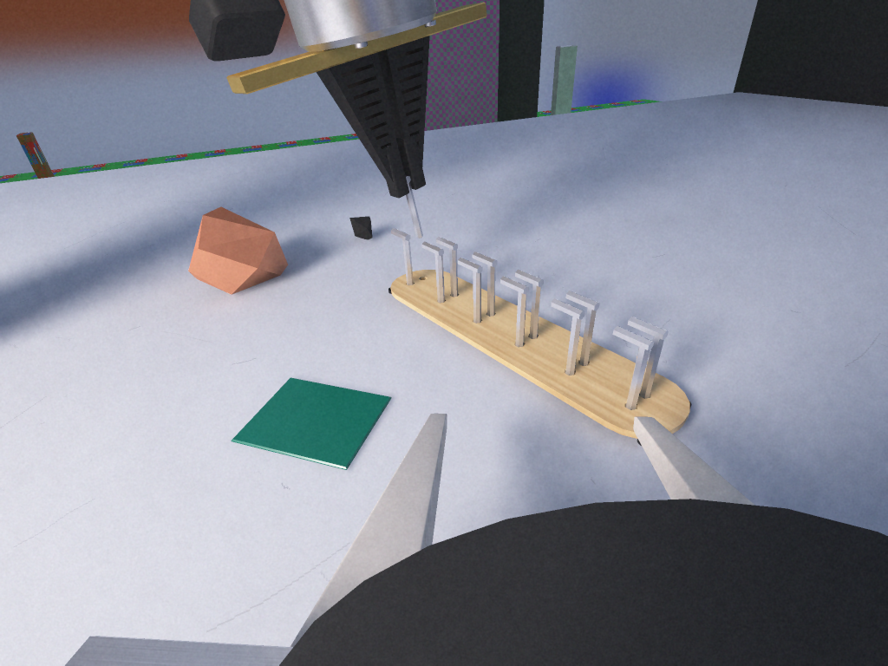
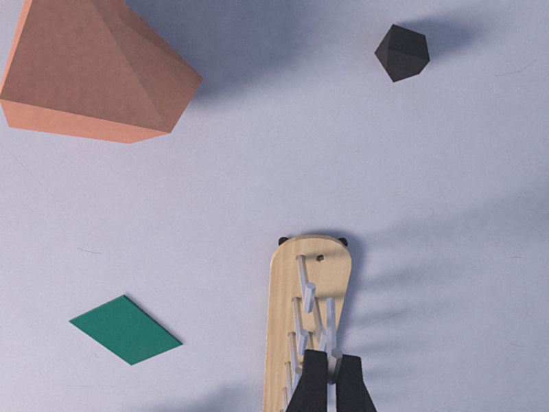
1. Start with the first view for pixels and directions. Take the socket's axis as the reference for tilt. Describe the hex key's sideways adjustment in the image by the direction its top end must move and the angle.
Right, 9°

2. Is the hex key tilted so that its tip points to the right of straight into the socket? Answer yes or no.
yes

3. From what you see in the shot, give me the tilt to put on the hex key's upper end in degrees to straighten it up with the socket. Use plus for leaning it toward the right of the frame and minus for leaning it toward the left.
9°

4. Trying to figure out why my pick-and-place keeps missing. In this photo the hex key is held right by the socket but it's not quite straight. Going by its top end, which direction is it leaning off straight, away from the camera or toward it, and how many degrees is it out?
Toward the camera, 4°

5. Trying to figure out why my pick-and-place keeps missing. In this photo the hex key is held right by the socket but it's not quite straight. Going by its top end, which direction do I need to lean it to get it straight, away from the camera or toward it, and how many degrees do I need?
Away from the camera, 4°
